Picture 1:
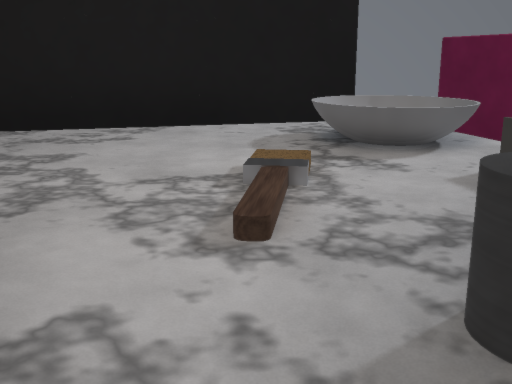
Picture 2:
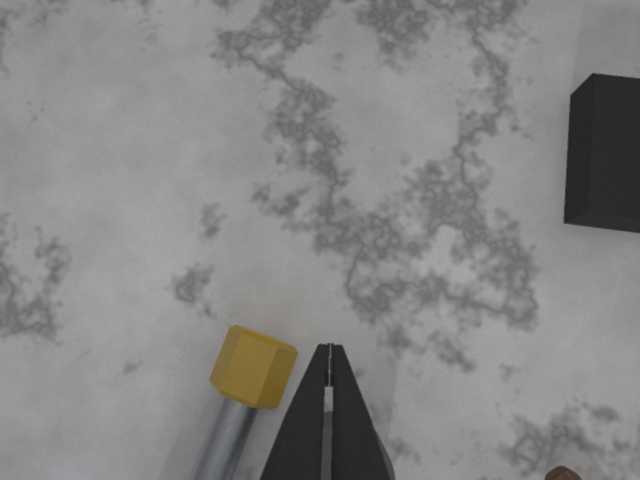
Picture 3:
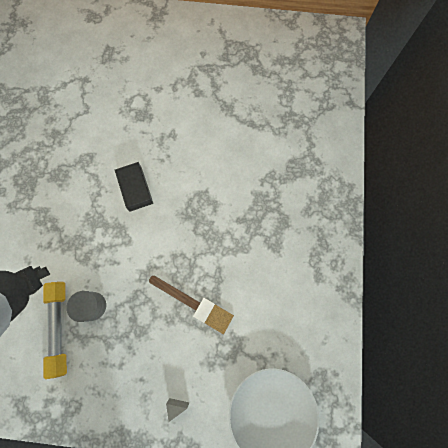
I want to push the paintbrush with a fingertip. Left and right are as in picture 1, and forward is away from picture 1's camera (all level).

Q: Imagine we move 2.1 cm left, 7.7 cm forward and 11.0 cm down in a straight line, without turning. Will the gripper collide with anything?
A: No.
